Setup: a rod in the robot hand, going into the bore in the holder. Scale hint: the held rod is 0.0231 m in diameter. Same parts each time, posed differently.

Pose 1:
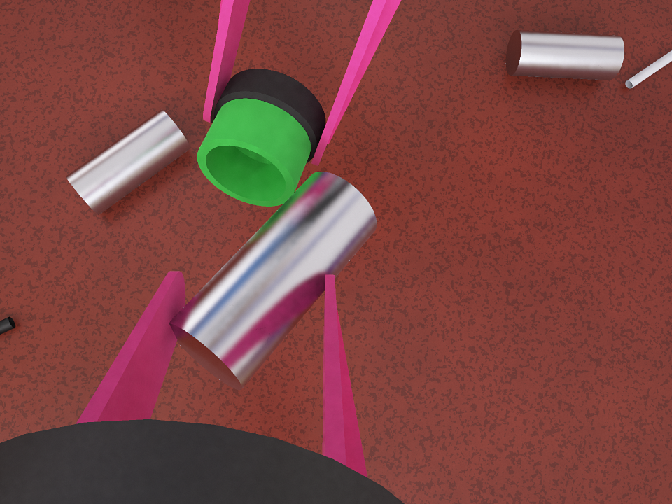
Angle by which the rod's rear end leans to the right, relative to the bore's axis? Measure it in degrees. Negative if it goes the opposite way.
-19
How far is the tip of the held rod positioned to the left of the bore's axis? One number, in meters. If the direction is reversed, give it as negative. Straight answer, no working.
-0.0279
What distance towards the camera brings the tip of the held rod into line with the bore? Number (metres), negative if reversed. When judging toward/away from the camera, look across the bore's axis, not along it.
-0.0120
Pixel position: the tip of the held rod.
(341, 204)
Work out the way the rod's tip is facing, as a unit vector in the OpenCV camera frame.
[0.59, -0.69, 0.42]
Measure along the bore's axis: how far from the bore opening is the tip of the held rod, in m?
0.0049 m

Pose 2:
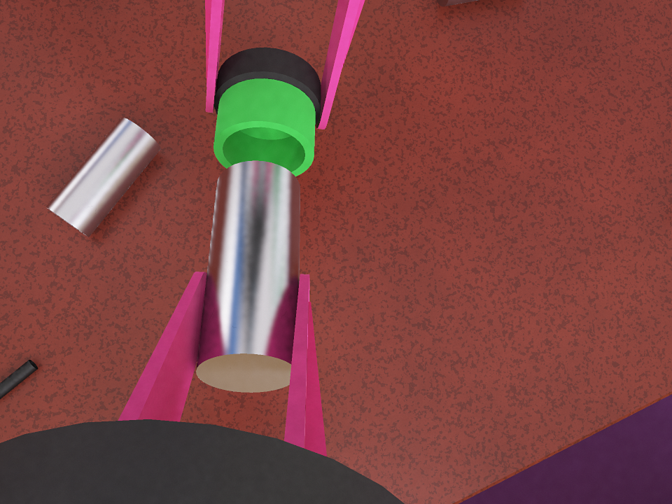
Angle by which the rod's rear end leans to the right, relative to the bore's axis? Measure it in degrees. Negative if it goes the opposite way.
1
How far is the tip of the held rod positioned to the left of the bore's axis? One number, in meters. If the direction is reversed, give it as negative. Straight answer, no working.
0.0007
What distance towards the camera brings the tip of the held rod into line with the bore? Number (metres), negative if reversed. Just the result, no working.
-0.0046
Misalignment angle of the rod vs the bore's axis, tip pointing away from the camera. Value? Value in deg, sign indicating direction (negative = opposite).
7
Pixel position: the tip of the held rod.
(258, 188)
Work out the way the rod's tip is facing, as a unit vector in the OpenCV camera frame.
[-0.02, -0.83, 0.55]
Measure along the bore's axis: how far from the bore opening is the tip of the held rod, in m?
0.0155 m

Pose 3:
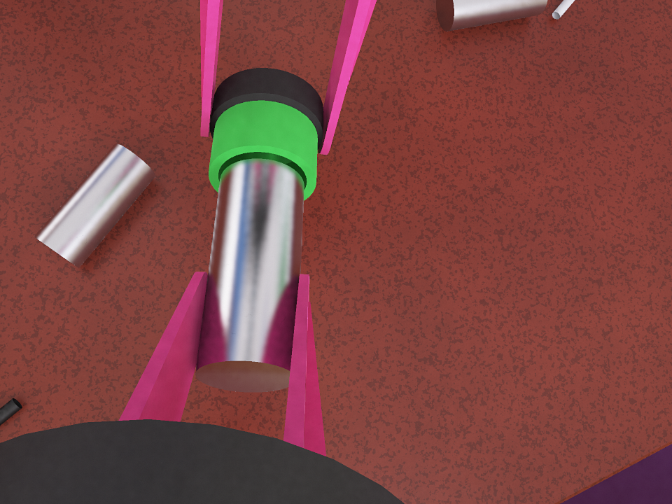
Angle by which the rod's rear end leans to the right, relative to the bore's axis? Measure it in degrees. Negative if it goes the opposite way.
0
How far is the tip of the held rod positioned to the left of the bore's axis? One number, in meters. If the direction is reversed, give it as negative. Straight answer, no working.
0.0000
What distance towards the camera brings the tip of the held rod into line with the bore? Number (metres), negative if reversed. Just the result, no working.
0.0000
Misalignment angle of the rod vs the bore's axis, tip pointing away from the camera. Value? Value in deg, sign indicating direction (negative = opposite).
0
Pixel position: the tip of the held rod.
(262, 184)
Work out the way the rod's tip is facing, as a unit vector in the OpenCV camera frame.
[0.01, -0.87, 0.50]
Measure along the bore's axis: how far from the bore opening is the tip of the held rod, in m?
0.0016 m
